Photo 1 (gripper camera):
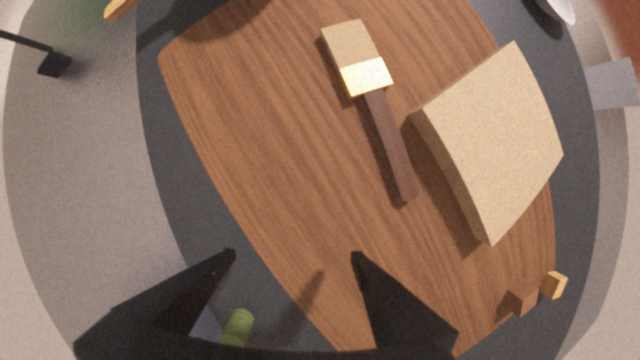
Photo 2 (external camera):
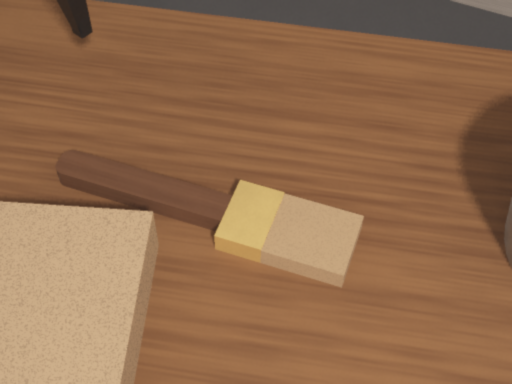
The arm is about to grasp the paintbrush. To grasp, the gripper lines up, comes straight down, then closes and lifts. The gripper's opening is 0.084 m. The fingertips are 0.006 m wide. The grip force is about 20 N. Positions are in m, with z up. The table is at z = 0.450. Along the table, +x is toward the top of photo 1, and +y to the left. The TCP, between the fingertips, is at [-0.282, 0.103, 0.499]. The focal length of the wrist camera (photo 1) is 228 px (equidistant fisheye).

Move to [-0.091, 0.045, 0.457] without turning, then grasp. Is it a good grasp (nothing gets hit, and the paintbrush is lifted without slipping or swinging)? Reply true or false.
true
